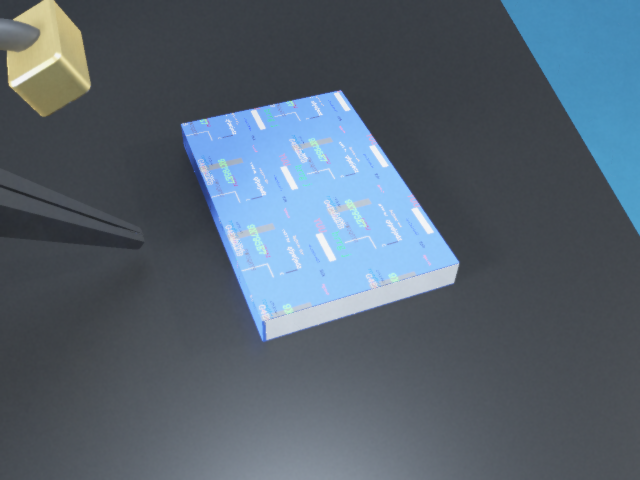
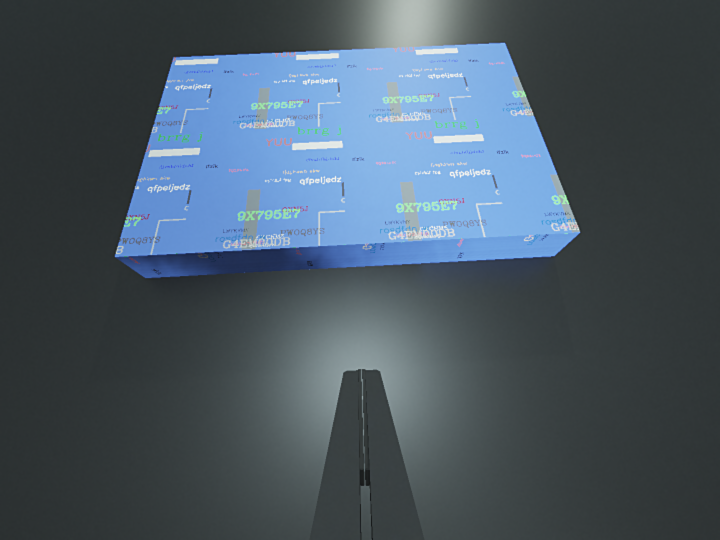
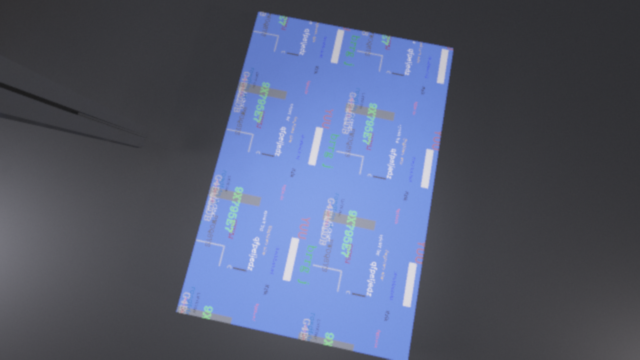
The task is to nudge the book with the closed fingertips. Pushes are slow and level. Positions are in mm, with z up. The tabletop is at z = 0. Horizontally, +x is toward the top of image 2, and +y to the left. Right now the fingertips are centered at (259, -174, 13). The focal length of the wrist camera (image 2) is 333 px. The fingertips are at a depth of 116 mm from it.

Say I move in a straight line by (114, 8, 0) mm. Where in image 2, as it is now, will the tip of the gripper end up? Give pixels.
(344, 137)

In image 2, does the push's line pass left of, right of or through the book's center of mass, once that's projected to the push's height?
Through it

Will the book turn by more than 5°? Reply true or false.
false

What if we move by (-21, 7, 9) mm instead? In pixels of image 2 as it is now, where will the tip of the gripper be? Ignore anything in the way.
(336, 445)

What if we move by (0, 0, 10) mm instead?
(361, 371)

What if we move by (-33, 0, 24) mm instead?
(361, 504)

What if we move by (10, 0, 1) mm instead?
(361, 346)

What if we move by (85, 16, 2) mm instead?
(326, 181)

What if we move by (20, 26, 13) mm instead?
(284, 310)
